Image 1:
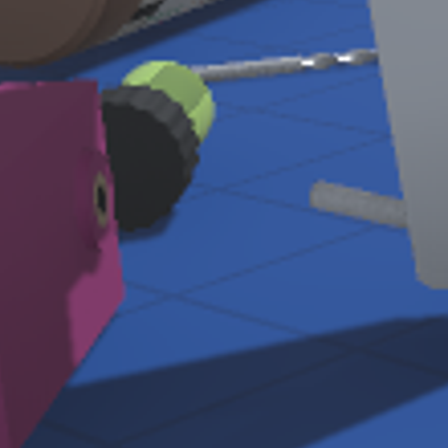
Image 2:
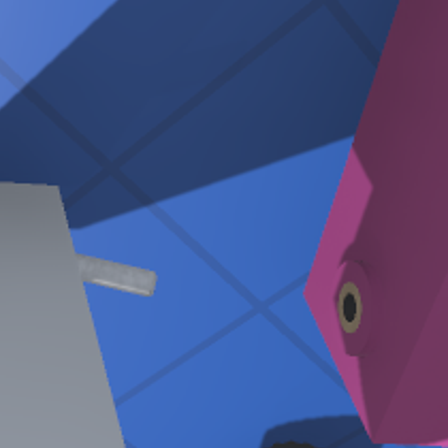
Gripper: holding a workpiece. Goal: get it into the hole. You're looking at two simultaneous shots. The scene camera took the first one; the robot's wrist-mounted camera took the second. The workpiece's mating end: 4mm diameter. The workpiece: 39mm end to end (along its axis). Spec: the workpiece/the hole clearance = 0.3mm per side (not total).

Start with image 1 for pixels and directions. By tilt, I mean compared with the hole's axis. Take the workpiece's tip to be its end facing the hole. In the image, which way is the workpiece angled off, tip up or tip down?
Tip up
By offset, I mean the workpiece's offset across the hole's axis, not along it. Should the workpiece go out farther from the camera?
Yes
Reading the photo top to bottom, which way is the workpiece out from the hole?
Toward the bottom
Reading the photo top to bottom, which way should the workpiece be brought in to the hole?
Toward the top
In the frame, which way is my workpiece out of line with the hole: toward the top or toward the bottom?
bottom
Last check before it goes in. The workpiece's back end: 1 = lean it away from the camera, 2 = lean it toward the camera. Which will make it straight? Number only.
2
